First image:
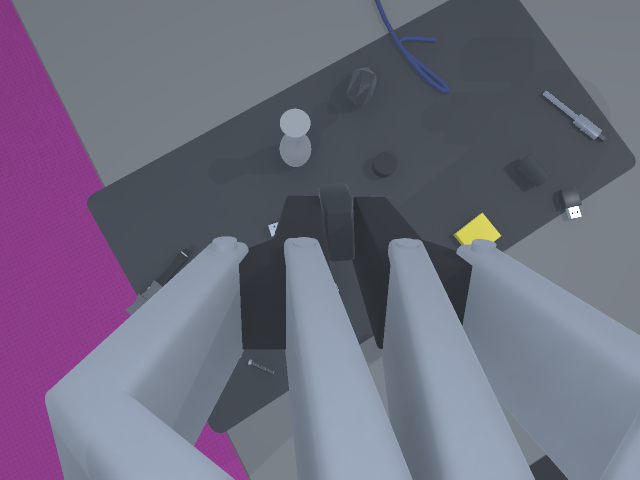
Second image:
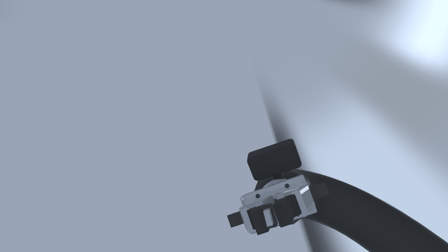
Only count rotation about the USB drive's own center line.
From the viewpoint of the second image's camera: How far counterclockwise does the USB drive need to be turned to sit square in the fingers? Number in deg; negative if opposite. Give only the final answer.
5.5
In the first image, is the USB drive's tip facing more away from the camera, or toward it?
away
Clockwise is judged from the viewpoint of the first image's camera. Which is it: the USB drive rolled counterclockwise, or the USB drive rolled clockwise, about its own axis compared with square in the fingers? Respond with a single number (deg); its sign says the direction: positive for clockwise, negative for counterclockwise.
-5.5
